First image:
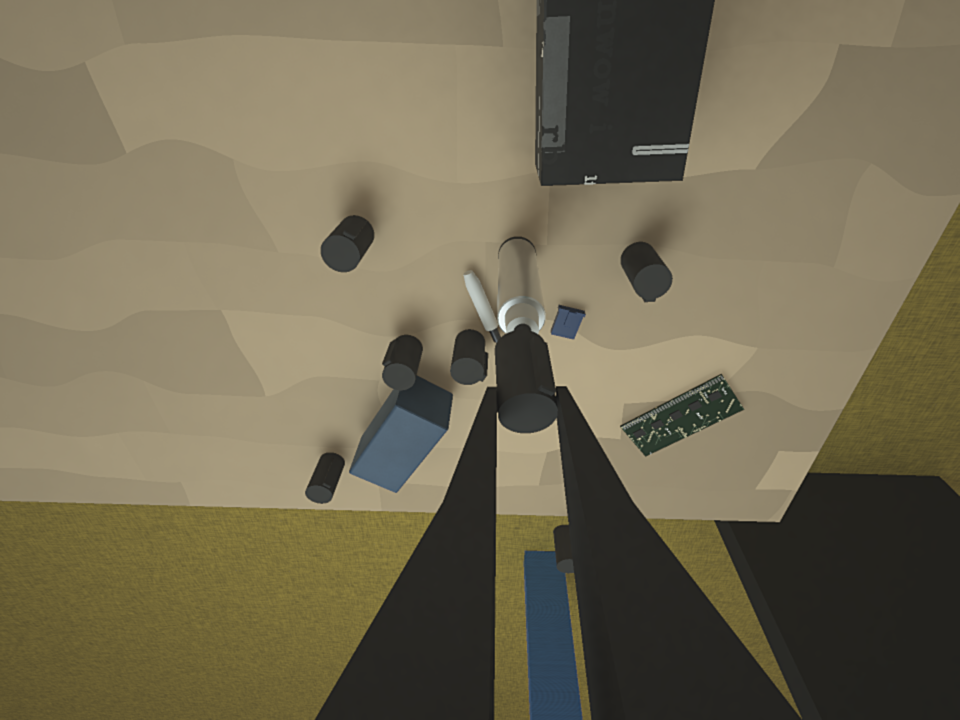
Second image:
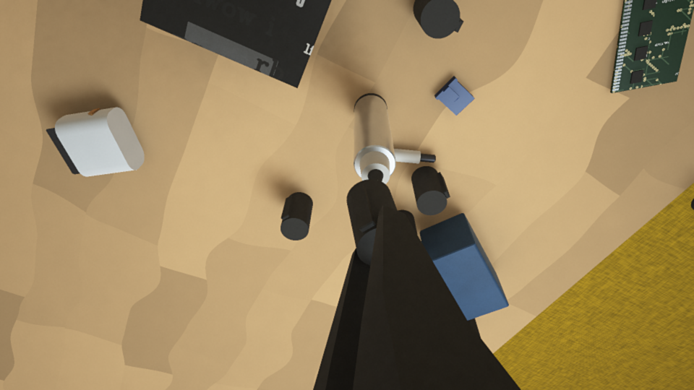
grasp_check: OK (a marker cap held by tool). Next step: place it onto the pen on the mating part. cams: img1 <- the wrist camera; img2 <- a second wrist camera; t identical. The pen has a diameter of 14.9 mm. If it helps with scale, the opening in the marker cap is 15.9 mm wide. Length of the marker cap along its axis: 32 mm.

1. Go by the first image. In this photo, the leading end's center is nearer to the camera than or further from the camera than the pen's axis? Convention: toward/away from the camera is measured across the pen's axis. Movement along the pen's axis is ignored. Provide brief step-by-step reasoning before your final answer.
The first image: leading end at [520, 349], pen at [523, 340]
The second image: leading end at [368, 197], pen at [376, 184]
Let g be the gap along the axis, d the offset away from the first image's camera, and s the offset to the right in the first image
s ≈ -1.3 mm
In the first image it looks 3.2 mm out along the axis: 0.53 g + 0.85 d + 0.01 s = 3.2
In the second image it looks -3.7 mm across the axis (right is positive): 0.89 d + 0.46 s = -3.7
Solving: g = 11.7 mm, d = -3.5 mm
=> nearer

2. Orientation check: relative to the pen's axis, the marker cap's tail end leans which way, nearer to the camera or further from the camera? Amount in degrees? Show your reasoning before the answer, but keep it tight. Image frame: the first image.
If it were straight, the marker cap would be seen about 33° from end-on
It's seen about 41° from end-on
Its tail end leans 41 - 33 = 8° further from the camera, so its leading end points nearer to the camera
=> further, 8 degrees

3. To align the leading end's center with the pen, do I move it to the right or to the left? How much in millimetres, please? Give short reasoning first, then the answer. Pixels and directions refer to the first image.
Leading end at [520, 349], pen at [523, 340]
Gap along the axis ≈ 11.5 mm
Pushed straight on, it lands at [519, 333]
Its miss has a component of 3.3 px to the left
Scale that way ≈ 2.52 px/mm
Offset = 3.3 / 2.52 = 1.3 mm
=> right, 1.3 mm

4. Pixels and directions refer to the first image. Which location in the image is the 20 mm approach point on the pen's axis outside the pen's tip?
[525, 369]

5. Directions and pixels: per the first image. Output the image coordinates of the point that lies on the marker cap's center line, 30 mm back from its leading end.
[527, 409]

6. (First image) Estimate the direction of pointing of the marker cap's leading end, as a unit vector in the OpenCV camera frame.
[-0.03, -0.66, 0.75]

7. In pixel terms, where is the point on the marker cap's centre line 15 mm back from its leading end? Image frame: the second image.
[374, 218]

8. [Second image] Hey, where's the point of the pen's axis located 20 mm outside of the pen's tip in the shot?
[378, 209]

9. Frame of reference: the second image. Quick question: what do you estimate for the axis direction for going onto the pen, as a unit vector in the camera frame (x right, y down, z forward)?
[0.02, -0.55, 0.83]

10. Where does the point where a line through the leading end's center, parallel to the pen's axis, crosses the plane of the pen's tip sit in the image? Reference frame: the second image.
[368, 183]

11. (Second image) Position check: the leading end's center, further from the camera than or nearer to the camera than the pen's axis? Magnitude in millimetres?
nearer, 0.4 mm
